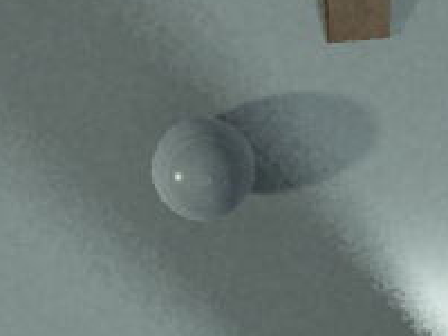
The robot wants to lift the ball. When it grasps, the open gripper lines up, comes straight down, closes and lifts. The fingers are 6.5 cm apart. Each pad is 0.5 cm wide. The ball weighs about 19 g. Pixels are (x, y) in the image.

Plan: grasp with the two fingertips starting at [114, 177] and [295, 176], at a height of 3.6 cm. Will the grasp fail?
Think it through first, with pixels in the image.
Way in: clear.
The fingers overlap it by 0.3 cm from their tips.
They meet a corner or a slope.
That's too steep for friction to hold.
Answer: Yes.
